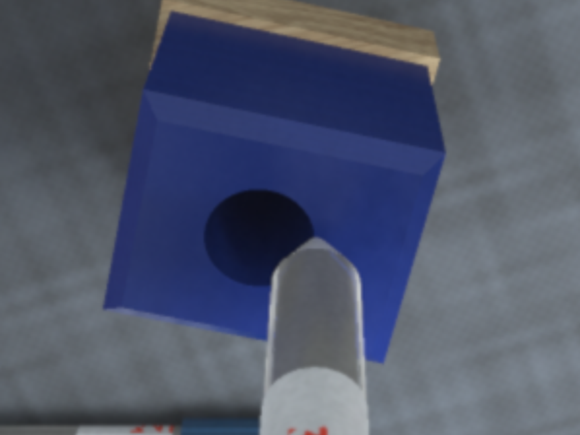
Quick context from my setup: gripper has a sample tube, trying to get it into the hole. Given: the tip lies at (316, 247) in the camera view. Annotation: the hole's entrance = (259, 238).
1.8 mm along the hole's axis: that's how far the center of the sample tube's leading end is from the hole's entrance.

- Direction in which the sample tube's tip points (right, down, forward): [0.00, -0.40, 0.92]
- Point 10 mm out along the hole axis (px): (254, 291)
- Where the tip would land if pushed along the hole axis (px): (316, 238)
